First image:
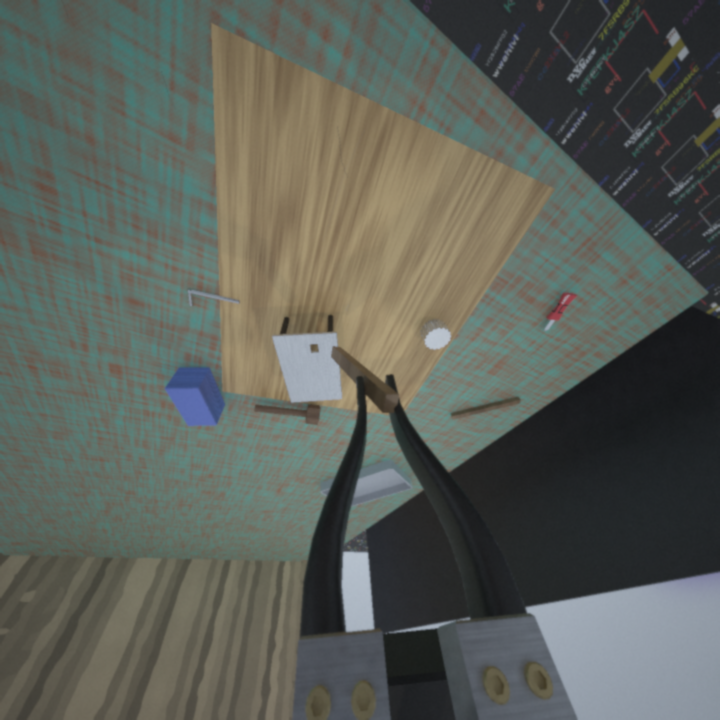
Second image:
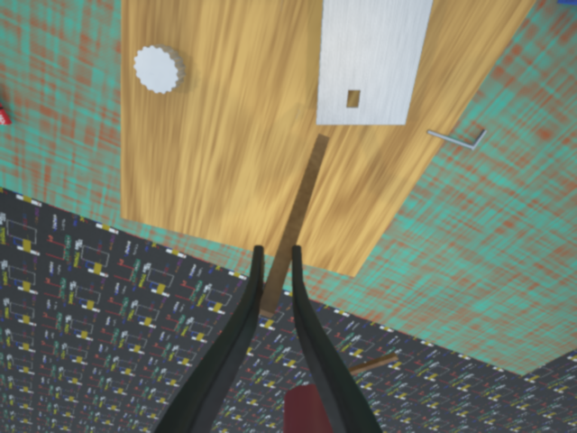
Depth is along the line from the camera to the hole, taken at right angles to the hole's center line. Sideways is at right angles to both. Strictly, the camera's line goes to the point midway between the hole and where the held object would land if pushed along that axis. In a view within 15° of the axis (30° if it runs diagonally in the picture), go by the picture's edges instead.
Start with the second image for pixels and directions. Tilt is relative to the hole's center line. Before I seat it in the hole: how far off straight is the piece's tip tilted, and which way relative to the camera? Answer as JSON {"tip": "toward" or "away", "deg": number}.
{"tip": "toward", "deg": 12}
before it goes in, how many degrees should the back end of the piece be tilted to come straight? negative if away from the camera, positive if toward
+12°
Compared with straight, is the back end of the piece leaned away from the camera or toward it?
Away from the camera
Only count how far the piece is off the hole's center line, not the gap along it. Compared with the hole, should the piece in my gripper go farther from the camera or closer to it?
It should go closer to the camera.
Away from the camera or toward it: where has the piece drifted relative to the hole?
Away from it
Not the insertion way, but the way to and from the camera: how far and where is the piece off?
3.3 mm too far from the camera
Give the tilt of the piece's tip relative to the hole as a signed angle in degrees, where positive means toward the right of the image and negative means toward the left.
+26°
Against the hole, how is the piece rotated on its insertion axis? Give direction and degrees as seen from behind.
Clockwise 16°
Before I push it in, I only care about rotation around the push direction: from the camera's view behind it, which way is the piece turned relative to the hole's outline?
Clockwise
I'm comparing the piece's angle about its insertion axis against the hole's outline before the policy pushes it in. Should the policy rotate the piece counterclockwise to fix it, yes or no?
Yes.
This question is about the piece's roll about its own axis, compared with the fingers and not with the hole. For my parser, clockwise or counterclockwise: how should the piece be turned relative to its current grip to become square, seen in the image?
counterclockwise
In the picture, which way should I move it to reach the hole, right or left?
right
